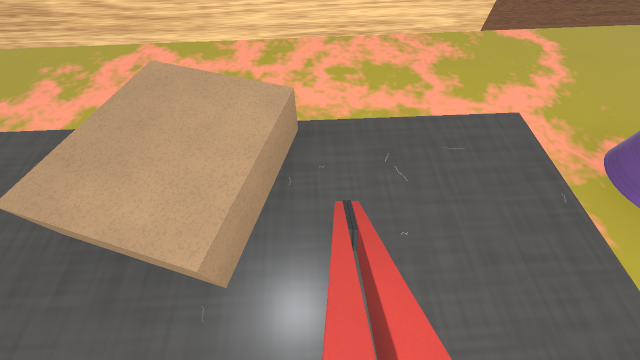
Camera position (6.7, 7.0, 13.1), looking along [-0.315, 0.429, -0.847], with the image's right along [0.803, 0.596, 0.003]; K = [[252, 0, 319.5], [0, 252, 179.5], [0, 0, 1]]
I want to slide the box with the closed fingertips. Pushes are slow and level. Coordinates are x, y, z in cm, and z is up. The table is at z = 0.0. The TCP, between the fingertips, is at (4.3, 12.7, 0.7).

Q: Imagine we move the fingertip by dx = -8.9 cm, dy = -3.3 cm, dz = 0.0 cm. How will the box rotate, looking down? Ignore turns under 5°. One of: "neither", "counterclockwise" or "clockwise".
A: neither

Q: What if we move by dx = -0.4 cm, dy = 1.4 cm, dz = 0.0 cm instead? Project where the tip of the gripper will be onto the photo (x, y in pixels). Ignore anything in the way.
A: (353, 187)

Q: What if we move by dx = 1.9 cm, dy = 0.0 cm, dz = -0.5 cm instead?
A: (374, 232)
